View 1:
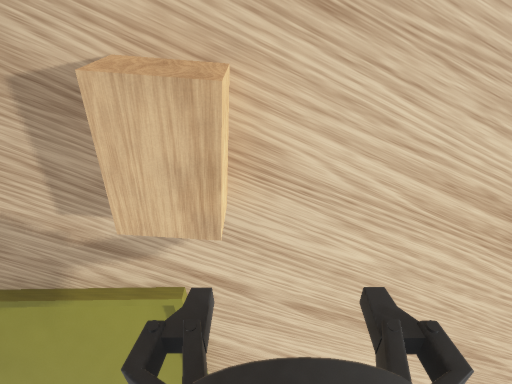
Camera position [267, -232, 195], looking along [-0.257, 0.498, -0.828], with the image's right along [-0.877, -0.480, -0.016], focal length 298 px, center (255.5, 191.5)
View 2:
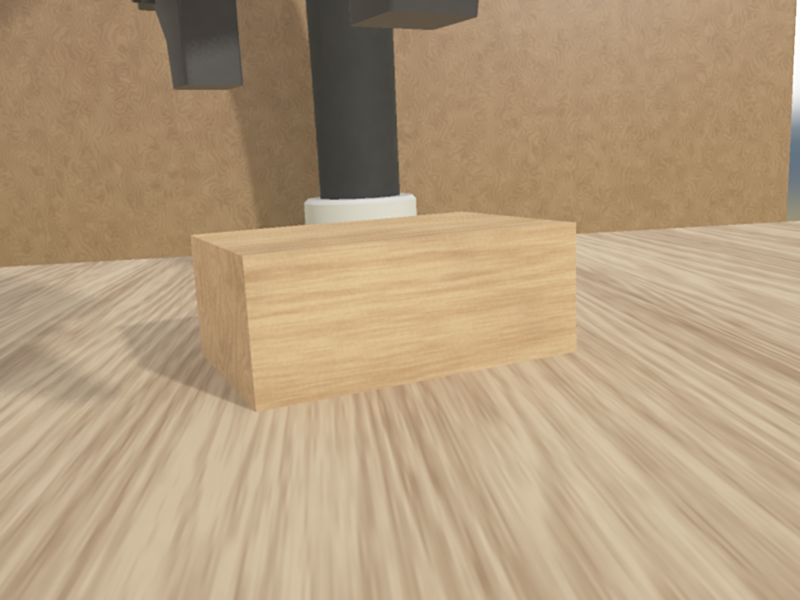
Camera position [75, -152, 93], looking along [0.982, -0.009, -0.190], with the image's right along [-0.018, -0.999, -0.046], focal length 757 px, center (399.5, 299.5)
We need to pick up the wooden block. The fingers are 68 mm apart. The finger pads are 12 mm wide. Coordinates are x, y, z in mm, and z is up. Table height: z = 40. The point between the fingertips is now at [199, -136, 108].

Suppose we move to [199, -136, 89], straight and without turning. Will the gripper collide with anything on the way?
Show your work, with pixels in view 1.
Path of the gripper's tip: [286, 295] to [284, 264]
Height above the table: 68 mm to 49 mm
Nothing is in the way.
Answer: No
